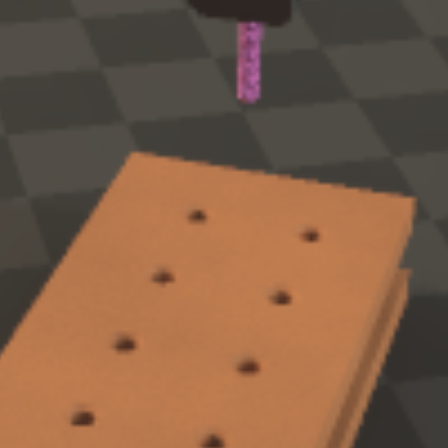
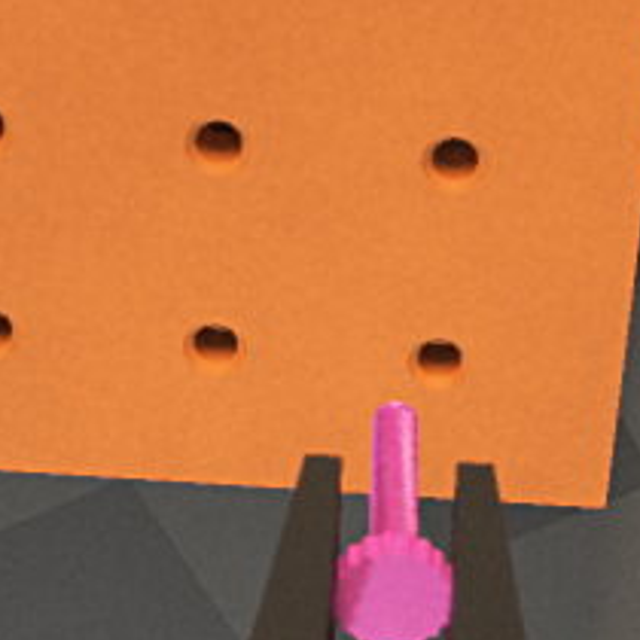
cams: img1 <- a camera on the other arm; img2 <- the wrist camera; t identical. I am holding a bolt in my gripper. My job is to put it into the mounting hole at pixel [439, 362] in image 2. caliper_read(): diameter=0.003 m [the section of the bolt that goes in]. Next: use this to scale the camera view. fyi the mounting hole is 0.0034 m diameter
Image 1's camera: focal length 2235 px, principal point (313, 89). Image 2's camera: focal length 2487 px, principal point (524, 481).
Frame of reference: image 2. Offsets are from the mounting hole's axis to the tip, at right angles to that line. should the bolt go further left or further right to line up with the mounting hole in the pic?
further right

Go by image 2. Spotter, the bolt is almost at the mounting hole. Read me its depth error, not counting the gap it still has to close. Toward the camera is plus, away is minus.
+9 mm
